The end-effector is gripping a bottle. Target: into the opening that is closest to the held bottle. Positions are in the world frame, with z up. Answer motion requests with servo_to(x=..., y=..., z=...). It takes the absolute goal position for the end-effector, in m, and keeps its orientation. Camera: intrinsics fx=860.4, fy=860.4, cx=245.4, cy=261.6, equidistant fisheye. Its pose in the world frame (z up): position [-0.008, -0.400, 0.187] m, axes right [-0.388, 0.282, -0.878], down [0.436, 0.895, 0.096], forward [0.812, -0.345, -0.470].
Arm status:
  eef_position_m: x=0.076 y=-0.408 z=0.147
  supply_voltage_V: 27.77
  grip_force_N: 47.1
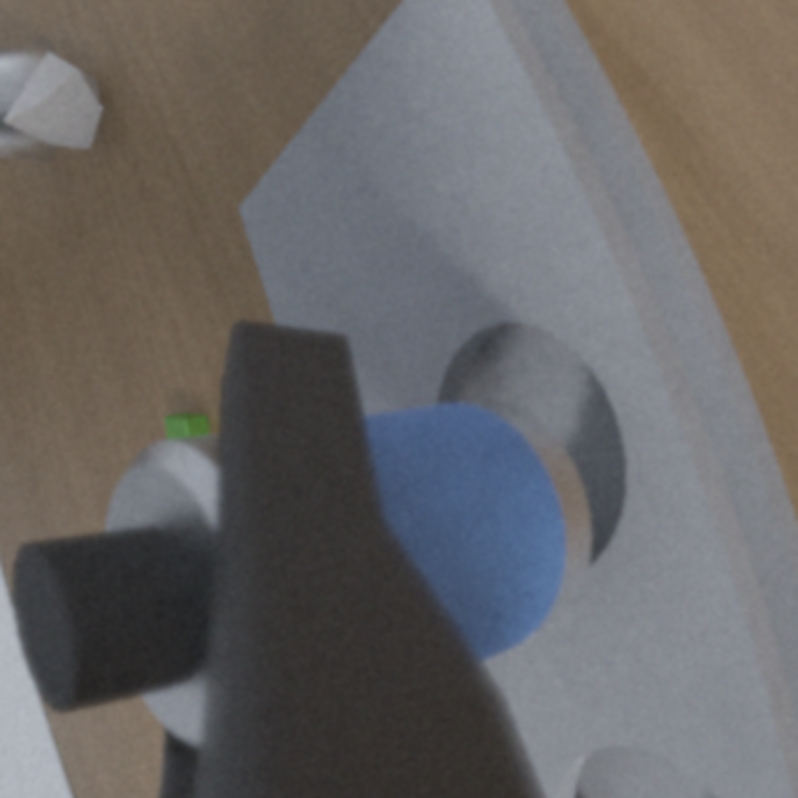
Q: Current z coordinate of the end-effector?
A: 0.147 m
